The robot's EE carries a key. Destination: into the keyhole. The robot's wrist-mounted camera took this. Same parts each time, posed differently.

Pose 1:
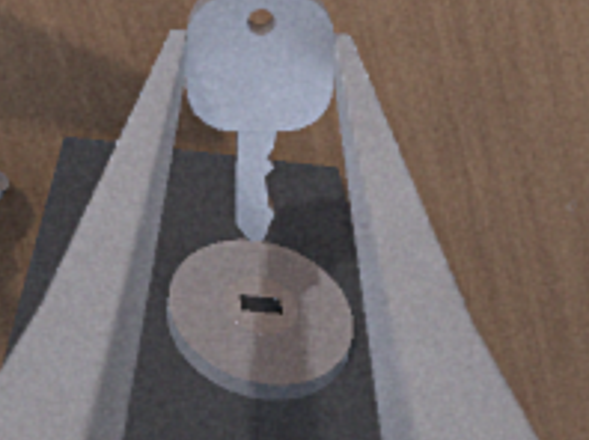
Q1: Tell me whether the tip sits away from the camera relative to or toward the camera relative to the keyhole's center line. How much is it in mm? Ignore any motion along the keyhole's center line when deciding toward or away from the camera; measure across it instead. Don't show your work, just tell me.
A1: Toward, 8 mm
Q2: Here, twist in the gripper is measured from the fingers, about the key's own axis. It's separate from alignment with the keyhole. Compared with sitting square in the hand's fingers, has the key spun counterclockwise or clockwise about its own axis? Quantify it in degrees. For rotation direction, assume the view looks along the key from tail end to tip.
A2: Counterclockwise, 3.5°
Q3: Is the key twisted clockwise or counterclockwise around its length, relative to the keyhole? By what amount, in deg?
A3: Clockwise, 1.3°
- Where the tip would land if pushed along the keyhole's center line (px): (238, 336)

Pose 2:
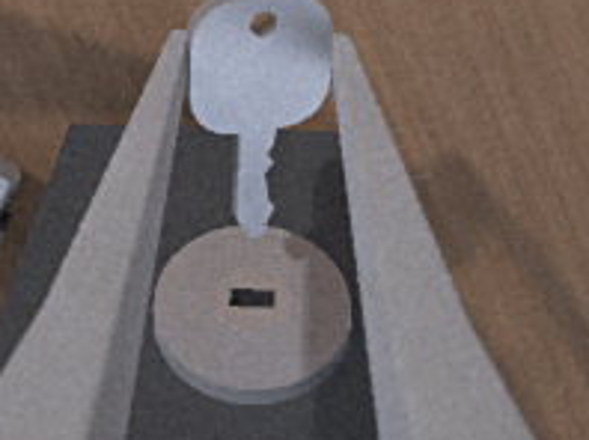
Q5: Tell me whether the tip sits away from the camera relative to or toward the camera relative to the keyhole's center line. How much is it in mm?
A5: Away, 2 mm
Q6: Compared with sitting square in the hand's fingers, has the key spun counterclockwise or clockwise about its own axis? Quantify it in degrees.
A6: Counterclockwise, 17.5°
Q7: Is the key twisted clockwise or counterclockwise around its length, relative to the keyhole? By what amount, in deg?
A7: Counterclockwise, 17.5°
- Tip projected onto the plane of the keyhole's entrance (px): (253, 287)
